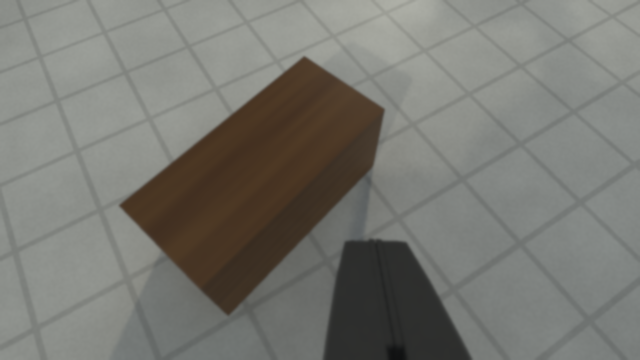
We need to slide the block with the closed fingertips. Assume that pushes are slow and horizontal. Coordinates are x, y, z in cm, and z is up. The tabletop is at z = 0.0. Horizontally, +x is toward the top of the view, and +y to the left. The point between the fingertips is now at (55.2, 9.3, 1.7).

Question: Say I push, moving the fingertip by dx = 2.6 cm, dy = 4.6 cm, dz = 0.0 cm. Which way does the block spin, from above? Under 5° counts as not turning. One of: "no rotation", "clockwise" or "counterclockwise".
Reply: clockwise

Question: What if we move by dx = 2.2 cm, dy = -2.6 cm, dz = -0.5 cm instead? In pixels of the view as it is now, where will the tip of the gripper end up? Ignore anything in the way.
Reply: (461, 179)

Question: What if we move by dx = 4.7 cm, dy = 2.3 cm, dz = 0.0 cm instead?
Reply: (288, 102)
